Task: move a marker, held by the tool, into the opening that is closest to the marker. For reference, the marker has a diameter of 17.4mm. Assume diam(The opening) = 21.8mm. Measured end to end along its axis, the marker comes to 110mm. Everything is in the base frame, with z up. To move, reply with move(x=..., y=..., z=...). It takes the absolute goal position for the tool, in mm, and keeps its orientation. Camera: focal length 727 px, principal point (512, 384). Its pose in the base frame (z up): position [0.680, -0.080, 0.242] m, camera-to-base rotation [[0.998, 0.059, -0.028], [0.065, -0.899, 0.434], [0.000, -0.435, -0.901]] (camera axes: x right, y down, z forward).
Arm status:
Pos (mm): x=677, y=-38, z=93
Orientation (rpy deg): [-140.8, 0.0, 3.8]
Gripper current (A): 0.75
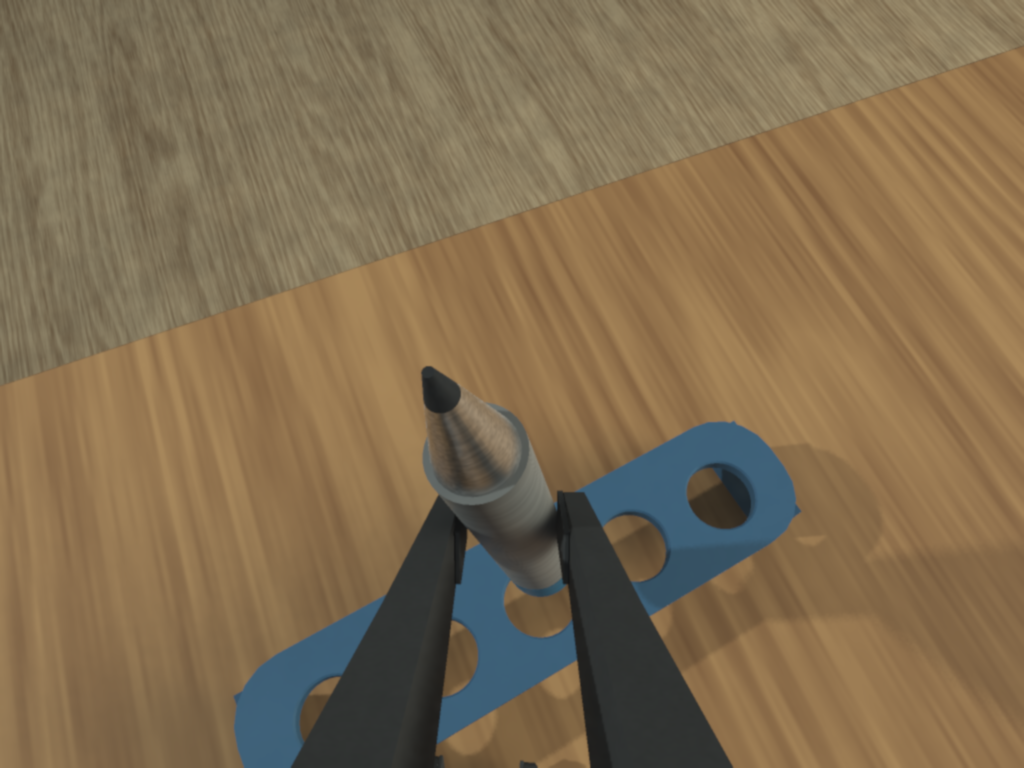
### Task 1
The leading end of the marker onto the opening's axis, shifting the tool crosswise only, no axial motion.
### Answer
move(x=678, y=-41, z=93)

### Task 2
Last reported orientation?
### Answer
[-140.8, 0.0, 3.8]
